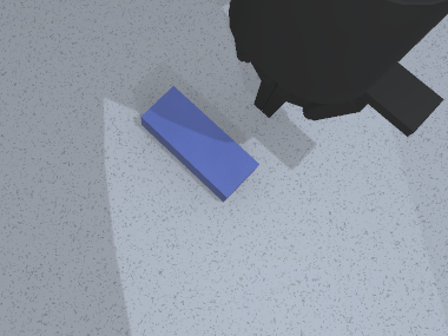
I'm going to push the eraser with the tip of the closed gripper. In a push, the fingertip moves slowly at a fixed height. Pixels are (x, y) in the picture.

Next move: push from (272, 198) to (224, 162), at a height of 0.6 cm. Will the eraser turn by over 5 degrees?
No
